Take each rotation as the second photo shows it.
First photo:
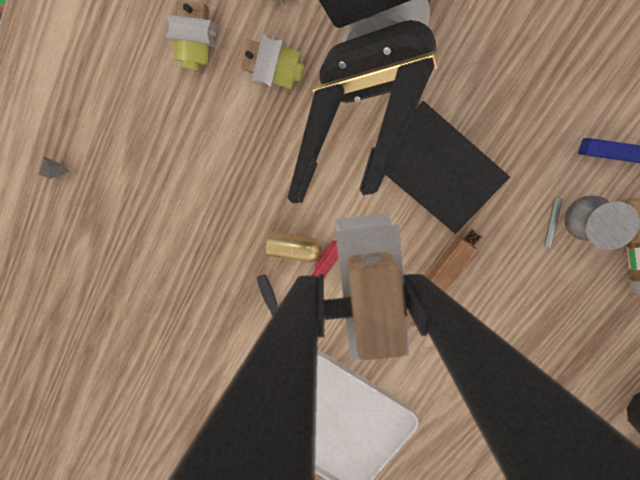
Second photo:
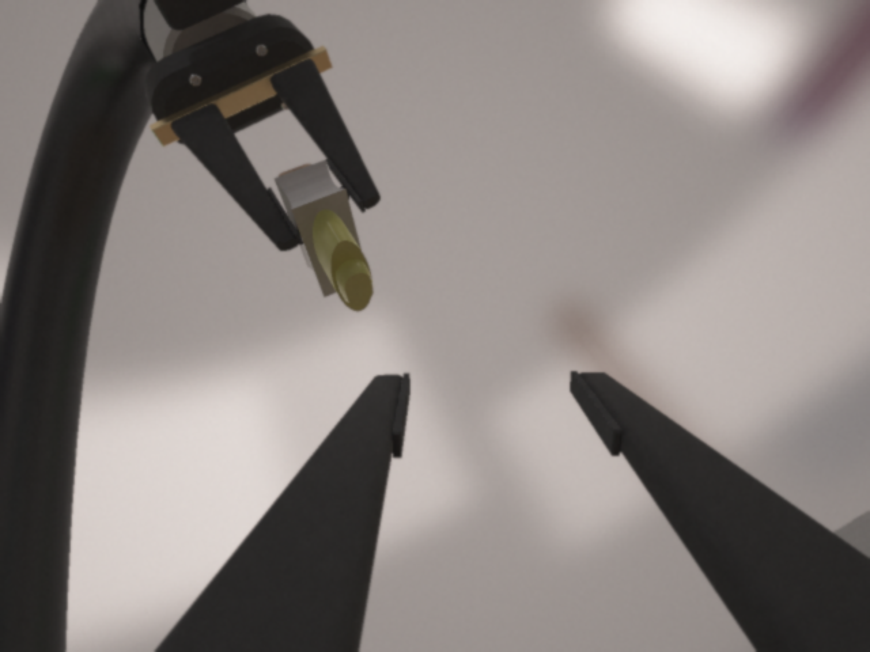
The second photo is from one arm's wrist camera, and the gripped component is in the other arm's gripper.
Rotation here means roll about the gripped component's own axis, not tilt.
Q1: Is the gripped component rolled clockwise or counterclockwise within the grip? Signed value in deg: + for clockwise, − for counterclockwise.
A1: 6
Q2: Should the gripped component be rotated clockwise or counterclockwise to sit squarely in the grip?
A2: Counterclockwise
